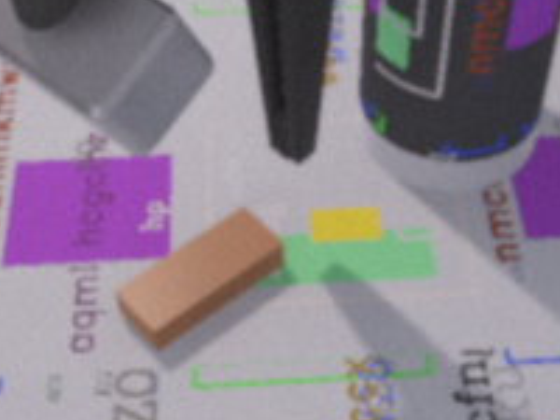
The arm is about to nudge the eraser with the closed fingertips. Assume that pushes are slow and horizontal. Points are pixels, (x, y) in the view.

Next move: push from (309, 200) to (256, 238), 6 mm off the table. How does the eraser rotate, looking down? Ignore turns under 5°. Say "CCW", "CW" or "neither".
neither
